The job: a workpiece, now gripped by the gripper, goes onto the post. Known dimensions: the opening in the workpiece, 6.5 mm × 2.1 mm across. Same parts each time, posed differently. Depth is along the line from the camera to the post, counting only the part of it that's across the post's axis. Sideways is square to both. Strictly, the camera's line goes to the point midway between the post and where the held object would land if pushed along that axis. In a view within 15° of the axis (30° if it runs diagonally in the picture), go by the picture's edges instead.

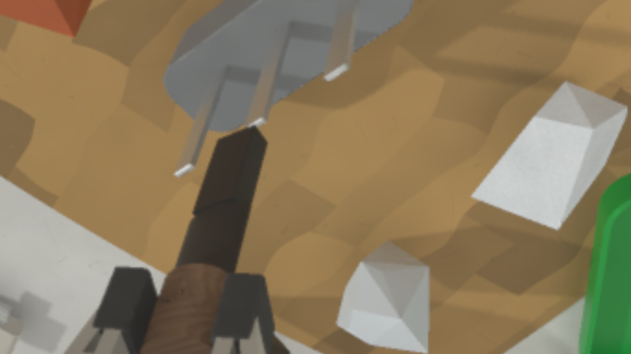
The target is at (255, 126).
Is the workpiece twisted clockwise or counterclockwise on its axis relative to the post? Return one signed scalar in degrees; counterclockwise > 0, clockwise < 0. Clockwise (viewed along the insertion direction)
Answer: -11

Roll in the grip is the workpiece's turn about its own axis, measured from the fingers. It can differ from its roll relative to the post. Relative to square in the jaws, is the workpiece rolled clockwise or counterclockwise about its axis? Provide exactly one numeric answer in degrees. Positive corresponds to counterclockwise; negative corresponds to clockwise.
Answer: +25

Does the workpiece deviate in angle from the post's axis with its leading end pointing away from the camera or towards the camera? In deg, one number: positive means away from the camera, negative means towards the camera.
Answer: +3

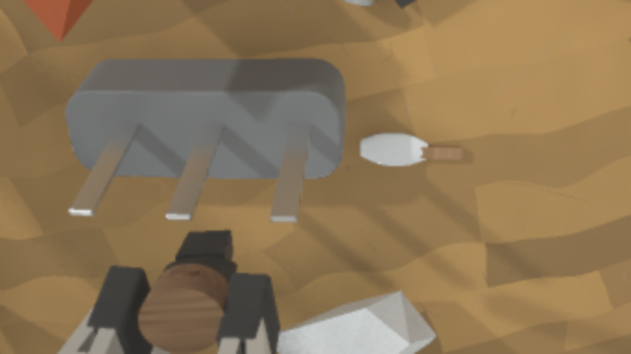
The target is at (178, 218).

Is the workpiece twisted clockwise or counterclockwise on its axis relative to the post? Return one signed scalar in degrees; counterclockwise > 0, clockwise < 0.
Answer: +1

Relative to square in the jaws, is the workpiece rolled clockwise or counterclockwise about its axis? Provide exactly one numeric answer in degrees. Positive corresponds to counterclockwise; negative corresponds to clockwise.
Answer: +3

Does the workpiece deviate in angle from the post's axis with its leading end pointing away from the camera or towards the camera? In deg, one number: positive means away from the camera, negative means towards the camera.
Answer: +27

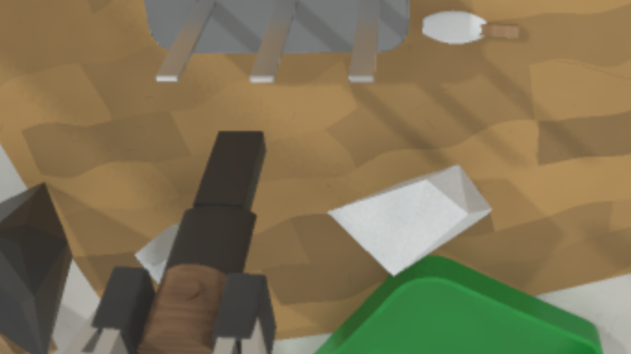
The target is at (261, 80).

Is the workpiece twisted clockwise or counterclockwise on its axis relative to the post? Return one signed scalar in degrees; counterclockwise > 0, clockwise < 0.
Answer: 0

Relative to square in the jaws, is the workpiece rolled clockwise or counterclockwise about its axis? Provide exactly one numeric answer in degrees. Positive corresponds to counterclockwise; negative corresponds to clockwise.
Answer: 0

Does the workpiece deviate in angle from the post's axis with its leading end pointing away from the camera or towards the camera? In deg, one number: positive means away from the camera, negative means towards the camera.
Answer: 0

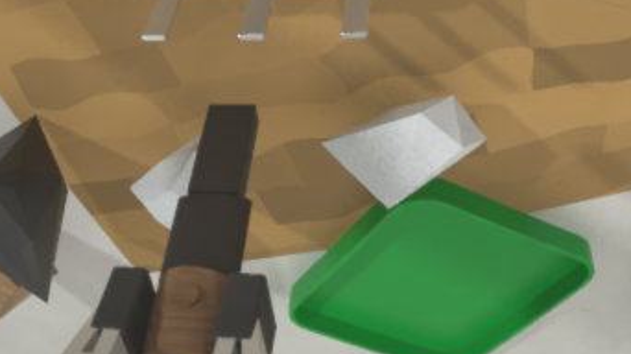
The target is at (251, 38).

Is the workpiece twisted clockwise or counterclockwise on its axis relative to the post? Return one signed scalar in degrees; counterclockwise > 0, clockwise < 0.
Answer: 0

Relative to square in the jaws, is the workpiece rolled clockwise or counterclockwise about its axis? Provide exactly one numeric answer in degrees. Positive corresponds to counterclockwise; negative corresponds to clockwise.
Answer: 0

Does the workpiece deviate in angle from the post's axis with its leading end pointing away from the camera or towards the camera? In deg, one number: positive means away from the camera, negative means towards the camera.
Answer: 0

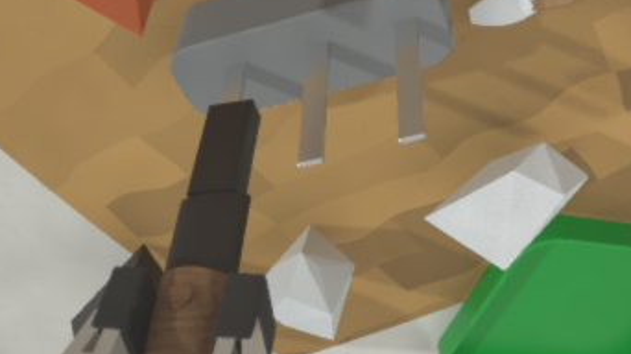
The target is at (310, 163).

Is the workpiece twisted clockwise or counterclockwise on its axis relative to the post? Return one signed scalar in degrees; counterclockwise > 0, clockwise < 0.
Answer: -5

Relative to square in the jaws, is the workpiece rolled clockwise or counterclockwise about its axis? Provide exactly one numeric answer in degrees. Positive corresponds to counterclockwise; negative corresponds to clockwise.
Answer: +11

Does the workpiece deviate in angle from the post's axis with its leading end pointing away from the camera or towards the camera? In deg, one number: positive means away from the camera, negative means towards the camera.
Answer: -1

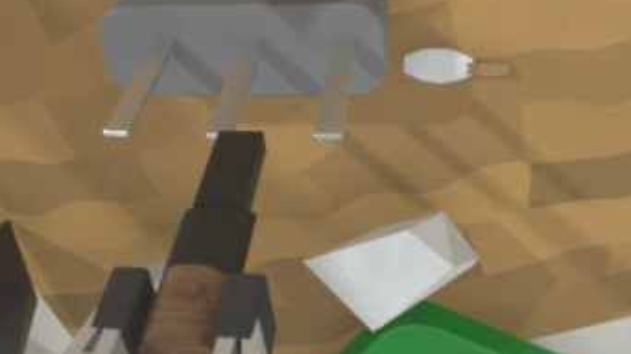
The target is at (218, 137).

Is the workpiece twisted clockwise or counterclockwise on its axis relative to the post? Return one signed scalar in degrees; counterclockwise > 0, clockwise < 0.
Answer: 0

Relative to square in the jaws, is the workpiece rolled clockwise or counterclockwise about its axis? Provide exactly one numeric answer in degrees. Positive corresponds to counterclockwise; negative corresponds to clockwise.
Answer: 0

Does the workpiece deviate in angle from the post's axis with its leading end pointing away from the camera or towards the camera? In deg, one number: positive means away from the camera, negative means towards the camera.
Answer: 0

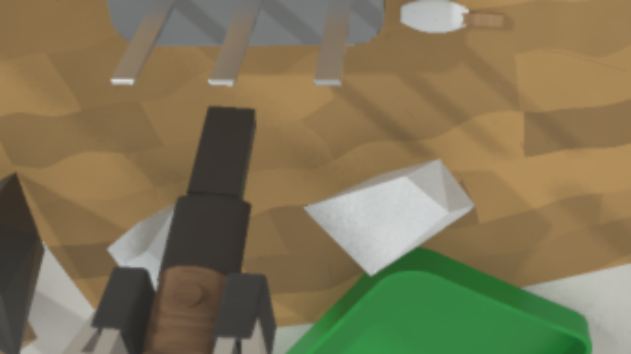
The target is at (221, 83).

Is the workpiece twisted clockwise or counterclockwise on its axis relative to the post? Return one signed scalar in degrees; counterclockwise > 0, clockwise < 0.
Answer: -5

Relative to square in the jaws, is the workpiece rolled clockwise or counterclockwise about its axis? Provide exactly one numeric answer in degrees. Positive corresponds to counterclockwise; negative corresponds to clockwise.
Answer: -5

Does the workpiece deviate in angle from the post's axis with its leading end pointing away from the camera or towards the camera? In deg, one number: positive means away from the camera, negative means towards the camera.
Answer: -4

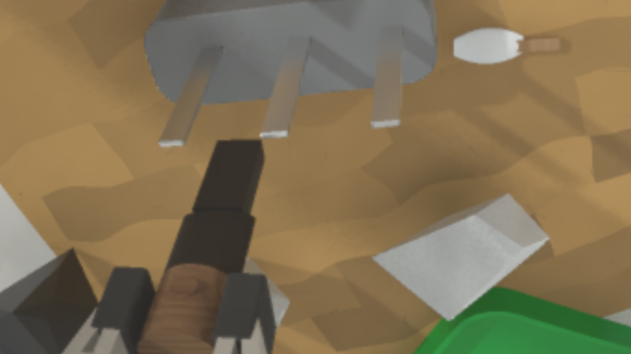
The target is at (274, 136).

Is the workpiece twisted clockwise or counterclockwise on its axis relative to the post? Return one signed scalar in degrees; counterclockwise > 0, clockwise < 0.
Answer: -5

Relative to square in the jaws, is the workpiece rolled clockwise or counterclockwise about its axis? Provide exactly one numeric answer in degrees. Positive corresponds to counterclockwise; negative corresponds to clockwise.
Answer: +2

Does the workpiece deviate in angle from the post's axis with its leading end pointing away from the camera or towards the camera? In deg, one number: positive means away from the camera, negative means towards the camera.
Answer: +3
